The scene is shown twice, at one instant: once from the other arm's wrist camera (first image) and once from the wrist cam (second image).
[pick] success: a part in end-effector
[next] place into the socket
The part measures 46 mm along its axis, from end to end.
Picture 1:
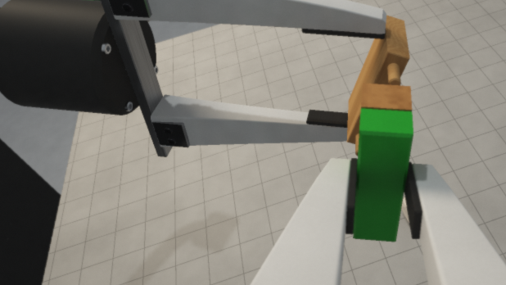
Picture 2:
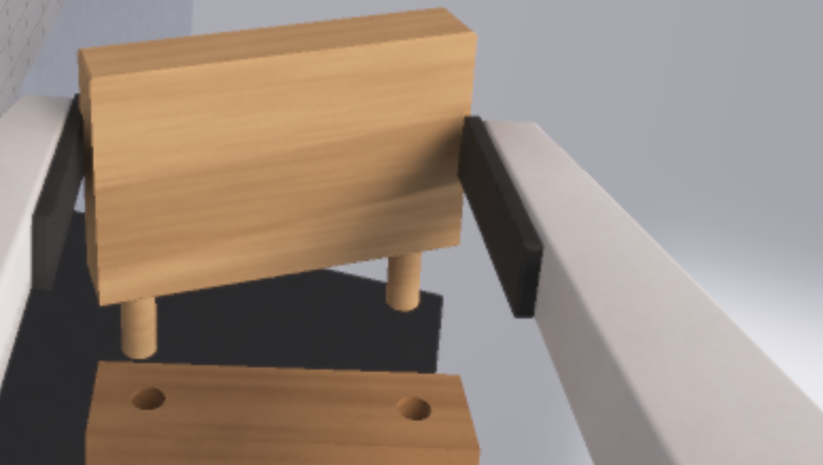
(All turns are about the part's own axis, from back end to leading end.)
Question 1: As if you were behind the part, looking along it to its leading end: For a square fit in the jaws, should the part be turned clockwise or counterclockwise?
clockwise

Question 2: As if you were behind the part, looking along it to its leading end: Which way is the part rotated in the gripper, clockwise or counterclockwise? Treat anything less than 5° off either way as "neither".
counterclockwise

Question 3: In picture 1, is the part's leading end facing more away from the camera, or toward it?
toward

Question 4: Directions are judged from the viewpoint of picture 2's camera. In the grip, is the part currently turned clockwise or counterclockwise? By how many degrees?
counterclockwise, 17°

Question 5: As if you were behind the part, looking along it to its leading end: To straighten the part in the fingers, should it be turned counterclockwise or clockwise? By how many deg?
clockwise, 17°
